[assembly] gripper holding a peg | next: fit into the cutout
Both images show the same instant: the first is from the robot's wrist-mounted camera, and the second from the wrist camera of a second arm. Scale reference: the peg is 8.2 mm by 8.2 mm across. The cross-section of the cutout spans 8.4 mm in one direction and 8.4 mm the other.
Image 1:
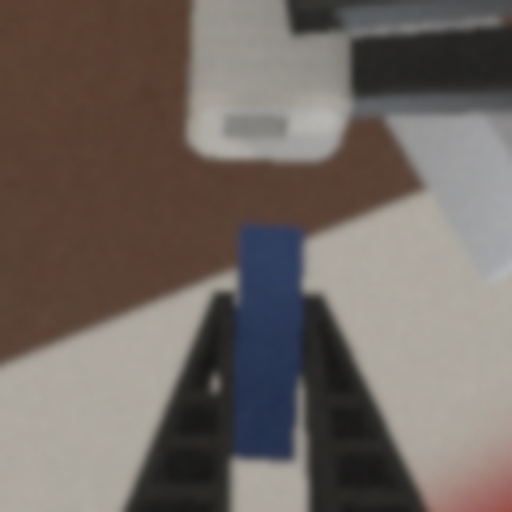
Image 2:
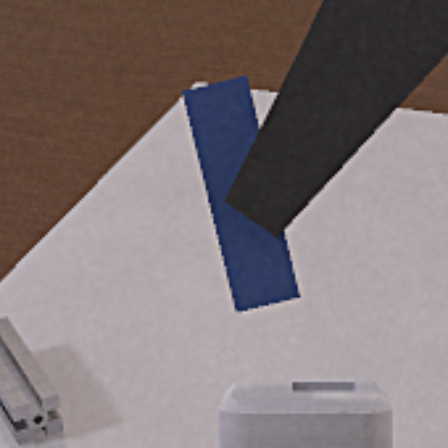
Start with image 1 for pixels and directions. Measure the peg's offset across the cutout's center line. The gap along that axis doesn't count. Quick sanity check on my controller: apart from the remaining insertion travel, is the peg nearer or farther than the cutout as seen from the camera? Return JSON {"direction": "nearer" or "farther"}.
{"direction": "farther"}

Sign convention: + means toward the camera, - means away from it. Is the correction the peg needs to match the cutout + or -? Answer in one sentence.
The correction is +.

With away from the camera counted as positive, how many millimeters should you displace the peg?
-7.4 mm

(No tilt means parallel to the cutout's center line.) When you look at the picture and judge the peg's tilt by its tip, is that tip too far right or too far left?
The tip is too far right.

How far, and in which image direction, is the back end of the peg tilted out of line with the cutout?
3° to the left

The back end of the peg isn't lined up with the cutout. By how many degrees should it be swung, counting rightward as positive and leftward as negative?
+3°

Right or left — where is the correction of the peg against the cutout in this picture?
Left

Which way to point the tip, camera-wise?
Away from the camera.
